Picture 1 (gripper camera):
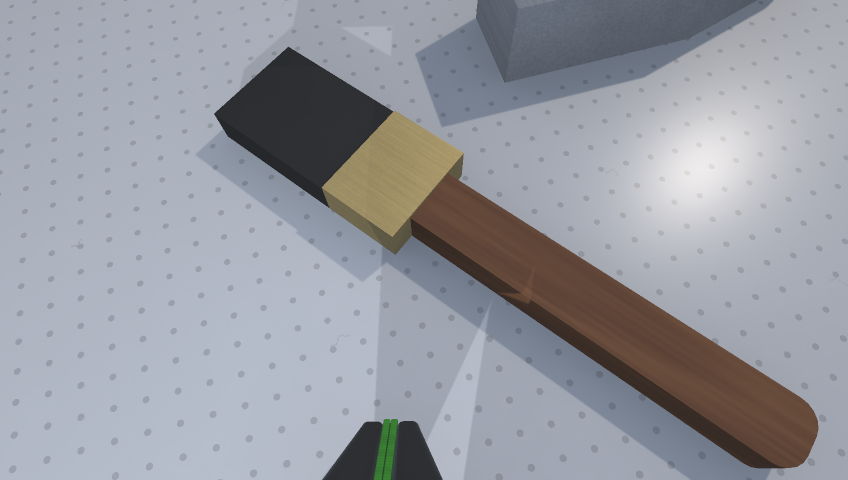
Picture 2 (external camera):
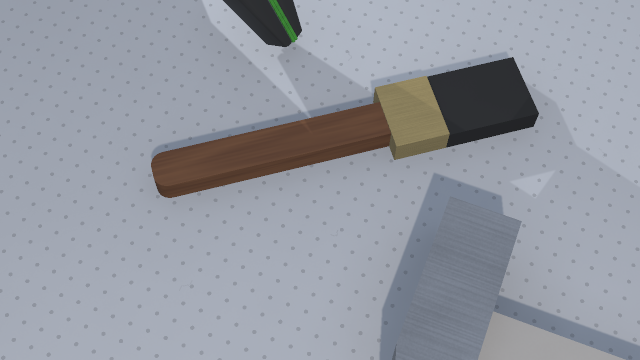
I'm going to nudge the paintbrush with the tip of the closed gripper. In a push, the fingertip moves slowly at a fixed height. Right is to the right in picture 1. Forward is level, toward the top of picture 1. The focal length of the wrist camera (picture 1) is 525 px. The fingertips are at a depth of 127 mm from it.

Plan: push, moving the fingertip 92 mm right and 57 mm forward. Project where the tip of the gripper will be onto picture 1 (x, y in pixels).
(718, 234)

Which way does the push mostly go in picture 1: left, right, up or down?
right

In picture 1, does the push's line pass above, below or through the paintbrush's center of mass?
Below it

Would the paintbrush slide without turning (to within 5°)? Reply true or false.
false
